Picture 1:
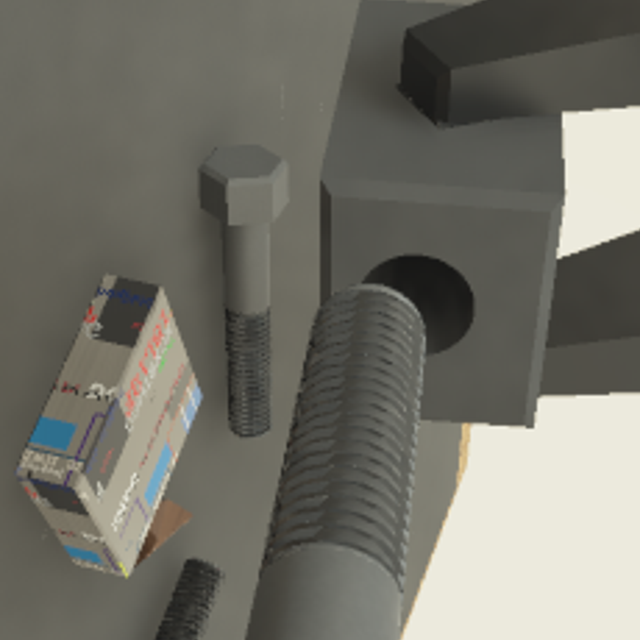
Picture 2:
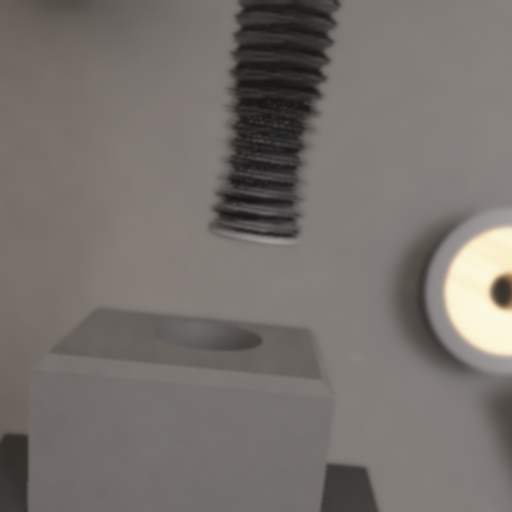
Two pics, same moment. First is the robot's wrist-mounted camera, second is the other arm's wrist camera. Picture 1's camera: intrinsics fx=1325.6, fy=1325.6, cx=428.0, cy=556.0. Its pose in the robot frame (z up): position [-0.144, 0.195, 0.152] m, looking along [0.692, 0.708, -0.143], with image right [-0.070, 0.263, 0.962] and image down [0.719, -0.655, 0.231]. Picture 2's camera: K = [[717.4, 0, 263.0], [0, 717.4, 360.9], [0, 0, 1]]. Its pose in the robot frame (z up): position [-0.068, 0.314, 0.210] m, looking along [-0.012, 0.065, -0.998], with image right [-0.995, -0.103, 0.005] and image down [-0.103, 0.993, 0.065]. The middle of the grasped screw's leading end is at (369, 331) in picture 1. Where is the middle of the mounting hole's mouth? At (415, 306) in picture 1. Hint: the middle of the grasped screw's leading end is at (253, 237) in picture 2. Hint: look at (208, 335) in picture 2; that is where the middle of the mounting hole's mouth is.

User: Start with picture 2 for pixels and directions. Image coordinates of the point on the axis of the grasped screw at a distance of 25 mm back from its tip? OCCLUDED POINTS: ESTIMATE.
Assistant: (286, 16)
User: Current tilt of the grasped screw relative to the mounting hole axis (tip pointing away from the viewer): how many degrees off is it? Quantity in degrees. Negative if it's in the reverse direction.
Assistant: 0
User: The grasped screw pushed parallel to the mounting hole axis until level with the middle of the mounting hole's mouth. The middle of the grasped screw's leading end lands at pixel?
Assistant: (244, 331)
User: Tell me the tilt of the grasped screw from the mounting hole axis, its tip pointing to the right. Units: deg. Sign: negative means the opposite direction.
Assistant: -3
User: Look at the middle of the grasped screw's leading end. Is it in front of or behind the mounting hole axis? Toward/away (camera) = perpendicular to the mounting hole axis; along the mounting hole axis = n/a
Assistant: behind
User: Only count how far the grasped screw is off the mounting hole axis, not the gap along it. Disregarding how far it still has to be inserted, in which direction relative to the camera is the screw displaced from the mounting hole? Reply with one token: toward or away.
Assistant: away
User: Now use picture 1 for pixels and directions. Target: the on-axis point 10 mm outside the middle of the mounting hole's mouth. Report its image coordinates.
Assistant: (410, 359)
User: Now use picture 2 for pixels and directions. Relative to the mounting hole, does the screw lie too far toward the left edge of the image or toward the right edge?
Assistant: It lies too far toward the right edge.
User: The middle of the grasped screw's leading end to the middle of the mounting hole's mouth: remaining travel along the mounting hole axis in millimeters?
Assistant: 11.8 mm
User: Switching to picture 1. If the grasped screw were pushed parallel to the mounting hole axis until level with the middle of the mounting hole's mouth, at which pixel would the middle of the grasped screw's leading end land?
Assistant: (378, 270)
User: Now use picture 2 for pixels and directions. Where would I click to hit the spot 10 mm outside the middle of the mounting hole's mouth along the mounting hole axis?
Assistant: (215, 253)
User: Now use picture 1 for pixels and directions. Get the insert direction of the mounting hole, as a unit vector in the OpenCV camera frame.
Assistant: [0.05, -0.69, 0.72]
